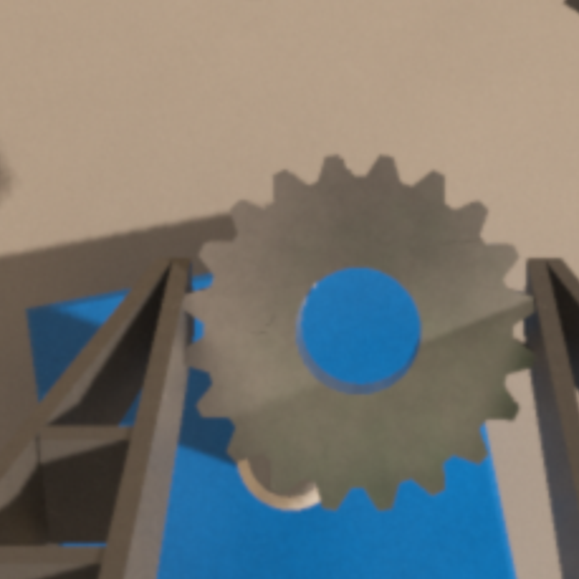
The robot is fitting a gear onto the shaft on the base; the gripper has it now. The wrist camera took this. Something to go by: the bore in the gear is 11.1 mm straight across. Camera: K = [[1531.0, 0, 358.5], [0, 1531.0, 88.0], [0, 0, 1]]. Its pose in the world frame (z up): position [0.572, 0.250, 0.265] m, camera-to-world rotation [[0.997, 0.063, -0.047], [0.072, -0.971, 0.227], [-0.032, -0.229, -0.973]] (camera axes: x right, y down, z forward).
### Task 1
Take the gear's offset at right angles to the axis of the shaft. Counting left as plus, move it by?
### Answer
7.3 mm

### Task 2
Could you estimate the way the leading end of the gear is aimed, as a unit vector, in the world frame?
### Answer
[-0.02, 0.15, -0.99]

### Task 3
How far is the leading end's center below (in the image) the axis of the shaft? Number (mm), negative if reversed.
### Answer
-11.8

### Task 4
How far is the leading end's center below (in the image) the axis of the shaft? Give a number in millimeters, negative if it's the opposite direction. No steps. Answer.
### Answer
-11.8

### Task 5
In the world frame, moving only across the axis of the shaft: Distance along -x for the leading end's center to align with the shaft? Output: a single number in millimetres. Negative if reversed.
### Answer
6.4

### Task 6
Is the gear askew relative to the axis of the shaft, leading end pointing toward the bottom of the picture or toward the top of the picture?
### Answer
Up

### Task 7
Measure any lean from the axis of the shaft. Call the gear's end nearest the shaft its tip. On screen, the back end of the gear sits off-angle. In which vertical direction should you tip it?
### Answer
Up

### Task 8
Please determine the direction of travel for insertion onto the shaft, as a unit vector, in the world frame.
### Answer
[0.00, 0.00, -1.00]

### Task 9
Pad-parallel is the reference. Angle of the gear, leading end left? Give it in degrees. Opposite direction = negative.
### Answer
-1

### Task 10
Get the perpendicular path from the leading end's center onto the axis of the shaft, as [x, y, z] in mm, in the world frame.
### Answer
[-6.4, -12.3, 0.0]

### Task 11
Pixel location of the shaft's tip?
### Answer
(290, 453)

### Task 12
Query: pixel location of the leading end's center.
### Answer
(360, 324)

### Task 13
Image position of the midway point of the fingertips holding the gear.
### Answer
(359, 293)

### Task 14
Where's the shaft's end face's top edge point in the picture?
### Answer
(290, 409)

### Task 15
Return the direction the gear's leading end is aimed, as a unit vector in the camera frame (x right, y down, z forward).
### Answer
[0.02, 0.08, 1.00]

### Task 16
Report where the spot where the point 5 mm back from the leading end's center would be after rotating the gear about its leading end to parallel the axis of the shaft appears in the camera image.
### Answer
(358, 319)

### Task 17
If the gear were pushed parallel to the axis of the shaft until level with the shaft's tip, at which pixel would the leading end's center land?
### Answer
(363, 331)

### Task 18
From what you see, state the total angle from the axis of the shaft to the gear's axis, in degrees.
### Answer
9°
